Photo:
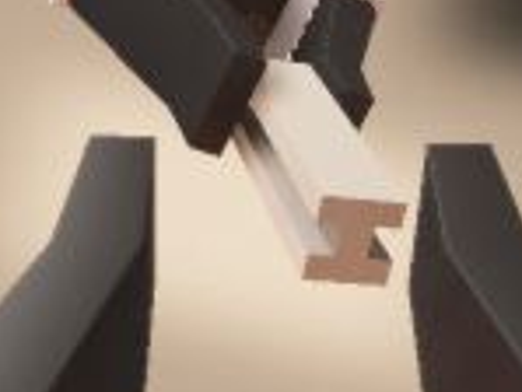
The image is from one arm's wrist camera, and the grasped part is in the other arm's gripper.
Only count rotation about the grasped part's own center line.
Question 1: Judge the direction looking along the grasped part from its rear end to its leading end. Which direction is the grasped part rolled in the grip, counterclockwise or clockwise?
clockwise

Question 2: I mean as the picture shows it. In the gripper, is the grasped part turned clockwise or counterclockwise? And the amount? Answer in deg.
12 degrees counterclockwise

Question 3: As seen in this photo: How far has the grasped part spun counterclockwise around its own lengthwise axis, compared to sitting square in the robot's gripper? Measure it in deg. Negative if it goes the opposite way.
12
